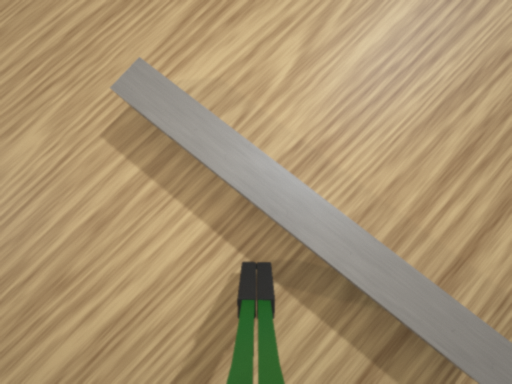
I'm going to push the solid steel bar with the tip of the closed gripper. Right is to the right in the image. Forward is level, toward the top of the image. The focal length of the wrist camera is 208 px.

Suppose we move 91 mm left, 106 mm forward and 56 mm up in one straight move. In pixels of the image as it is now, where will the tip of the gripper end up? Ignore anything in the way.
(42, 44)

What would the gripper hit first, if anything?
Nothing

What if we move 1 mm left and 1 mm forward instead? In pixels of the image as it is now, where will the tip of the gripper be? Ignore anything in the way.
(255, 269)

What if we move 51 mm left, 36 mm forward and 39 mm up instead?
(145, 210)

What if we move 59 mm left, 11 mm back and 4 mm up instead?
(158, 291)

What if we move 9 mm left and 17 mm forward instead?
(241, 243)

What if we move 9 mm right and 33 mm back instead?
(271, 327)
